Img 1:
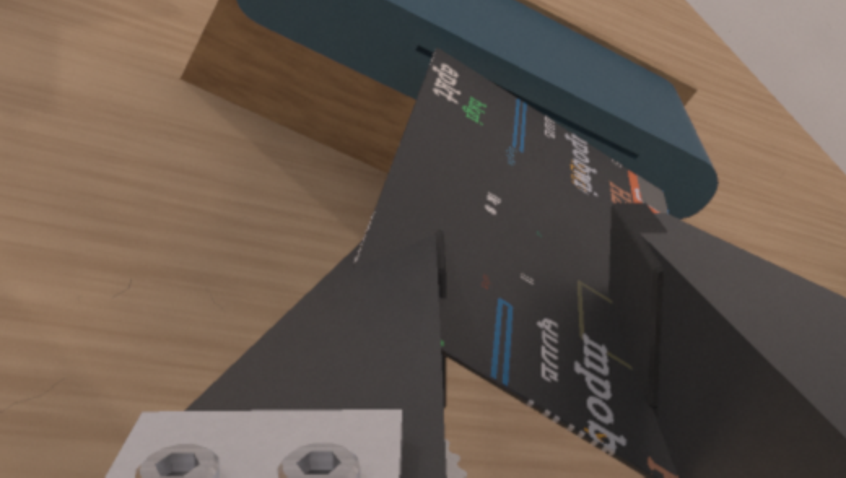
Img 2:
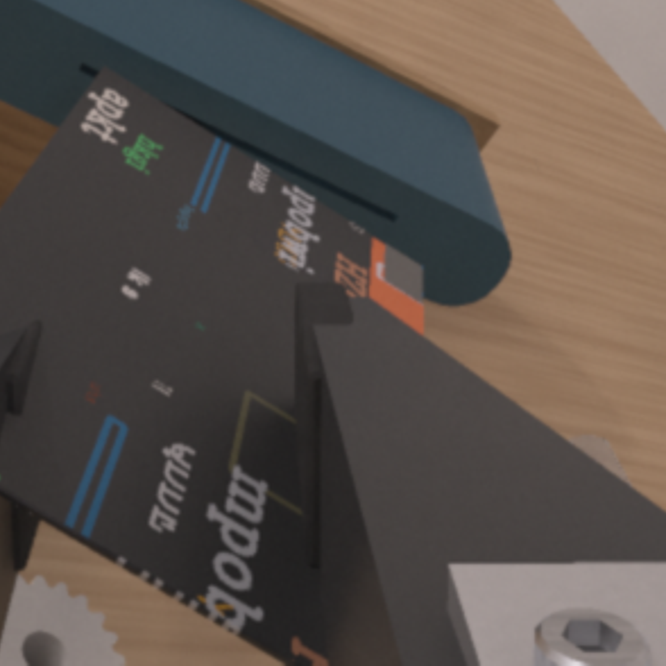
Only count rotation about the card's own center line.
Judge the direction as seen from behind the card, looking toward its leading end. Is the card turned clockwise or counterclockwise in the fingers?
clockwise
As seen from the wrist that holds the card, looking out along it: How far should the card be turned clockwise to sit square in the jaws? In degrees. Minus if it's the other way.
-32
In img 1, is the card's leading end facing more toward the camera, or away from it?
away
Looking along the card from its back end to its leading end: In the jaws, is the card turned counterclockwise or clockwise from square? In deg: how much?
32° clockwise
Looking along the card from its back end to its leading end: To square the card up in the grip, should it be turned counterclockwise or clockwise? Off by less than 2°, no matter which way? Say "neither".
counterclockwise
